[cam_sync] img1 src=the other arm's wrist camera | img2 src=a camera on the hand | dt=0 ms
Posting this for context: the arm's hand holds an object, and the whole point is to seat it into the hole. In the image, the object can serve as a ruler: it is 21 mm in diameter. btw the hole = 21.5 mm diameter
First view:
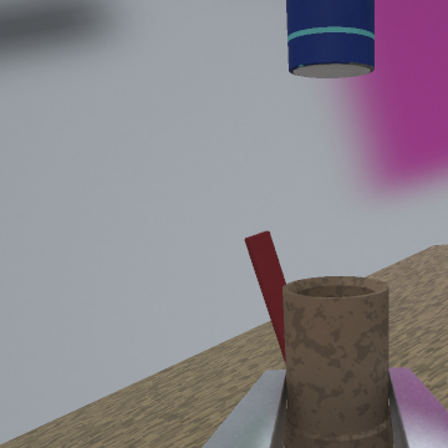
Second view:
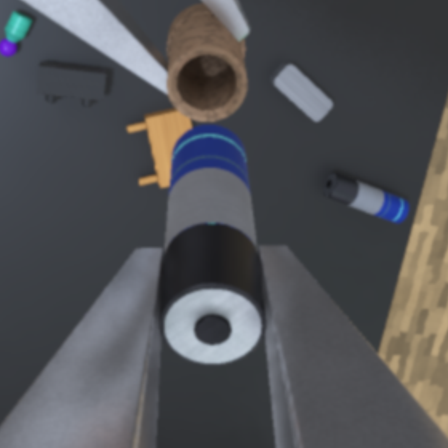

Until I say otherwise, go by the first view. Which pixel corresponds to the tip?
(331, 72)
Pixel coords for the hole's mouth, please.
(335, 286)
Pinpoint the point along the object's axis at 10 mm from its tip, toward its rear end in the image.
(330, 27)
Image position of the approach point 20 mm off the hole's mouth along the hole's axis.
(334, 210)
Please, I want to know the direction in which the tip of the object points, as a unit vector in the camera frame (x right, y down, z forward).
[0.02, 0.97, 0.24]
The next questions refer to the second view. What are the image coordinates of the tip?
(208, 157)
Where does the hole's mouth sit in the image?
(206, 85)
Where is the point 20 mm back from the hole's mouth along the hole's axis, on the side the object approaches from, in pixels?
(207, 108)
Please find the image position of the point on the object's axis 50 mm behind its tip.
(211, 264)
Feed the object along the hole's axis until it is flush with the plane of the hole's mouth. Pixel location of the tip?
(206, 85)
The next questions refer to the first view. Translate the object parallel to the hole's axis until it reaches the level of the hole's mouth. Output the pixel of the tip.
(335, 286)
